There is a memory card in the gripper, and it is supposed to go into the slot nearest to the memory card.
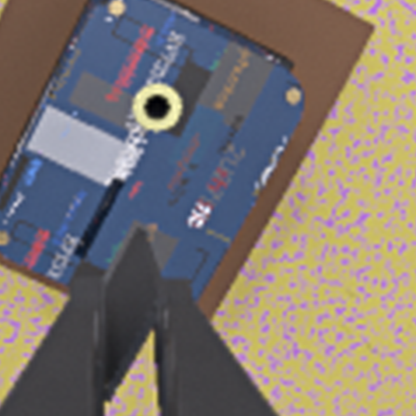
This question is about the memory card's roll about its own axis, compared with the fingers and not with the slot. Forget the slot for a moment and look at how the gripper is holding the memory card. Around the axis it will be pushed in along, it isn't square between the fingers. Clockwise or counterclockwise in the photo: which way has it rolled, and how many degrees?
clockwise, 27 degrees
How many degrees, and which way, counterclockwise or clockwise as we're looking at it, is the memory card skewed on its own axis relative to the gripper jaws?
27 degrees clockwise
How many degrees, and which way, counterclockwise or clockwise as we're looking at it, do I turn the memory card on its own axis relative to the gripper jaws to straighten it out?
27 degrees counterclockwise
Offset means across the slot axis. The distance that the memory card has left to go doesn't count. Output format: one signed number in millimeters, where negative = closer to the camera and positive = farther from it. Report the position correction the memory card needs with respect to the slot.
6.2
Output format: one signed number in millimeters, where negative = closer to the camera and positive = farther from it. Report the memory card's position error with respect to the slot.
-6.2
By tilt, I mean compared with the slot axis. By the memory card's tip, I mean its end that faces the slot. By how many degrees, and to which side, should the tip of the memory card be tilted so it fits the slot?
4° to the right
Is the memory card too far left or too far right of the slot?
right
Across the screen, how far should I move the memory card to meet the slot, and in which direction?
3.7 mm to the left
